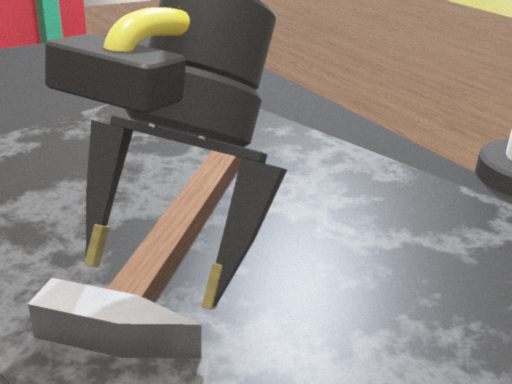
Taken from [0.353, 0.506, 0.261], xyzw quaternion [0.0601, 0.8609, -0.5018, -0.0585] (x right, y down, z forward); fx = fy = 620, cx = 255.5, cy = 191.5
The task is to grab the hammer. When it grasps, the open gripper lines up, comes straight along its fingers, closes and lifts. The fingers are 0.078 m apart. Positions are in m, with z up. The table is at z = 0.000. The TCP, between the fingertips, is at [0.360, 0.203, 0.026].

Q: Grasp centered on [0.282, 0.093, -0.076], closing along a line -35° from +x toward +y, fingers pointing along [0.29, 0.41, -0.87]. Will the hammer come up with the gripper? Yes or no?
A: No
